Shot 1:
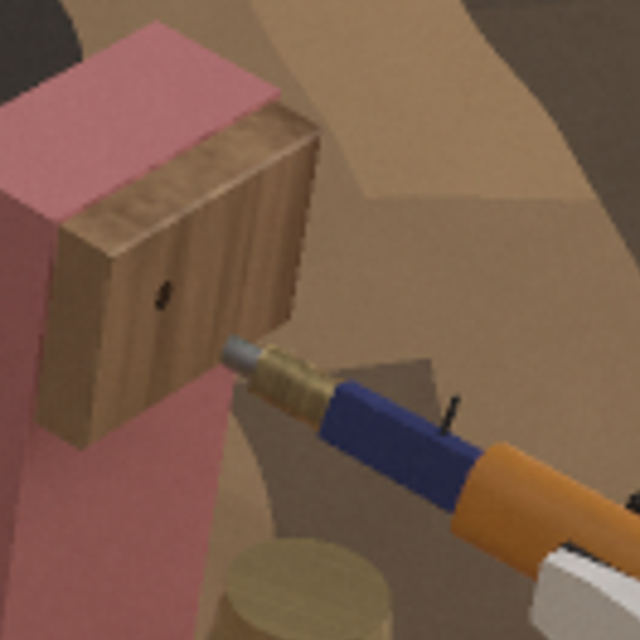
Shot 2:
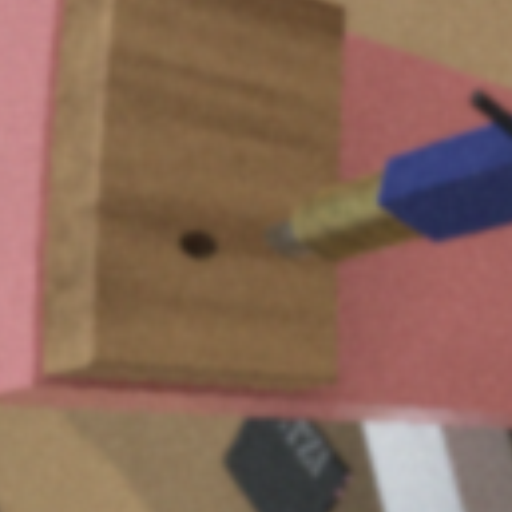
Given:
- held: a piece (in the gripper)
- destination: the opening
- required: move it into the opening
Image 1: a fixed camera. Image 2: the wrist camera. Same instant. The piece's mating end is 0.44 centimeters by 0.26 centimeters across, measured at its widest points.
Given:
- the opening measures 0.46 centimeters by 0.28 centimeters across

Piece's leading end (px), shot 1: x=227, y=349
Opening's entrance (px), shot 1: x=163, y=296
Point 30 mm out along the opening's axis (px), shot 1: x=351, y=409
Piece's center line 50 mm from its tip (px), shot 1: x=564, y=536
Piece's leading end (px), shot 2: x=281, y=242
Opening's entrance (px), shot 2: x=198, y=245
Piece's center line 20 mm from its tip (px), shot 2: x=445, y=191
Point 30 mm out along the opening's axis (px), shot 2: x=422, y=187
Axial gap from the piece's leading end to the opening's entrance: 11.8 mm
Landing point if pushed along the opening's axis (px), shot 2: x=204, y=262
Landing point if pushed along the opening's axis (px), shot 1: x=154, y=305

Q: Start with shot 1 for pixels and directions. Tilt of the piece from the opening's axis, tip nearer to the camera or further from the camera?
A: Nearer

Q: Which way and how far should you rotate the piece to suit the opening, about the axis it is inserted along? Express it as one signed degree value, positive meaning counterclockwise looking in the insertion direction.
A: +18.5°

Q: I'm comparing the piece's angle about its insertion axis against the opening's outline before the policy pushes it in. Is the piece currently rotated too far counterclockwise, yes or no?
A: No.

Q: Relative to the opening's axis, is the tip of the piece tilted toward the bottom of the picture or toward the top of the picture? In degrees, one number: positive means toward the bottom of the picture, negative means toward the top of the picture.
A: +1.9
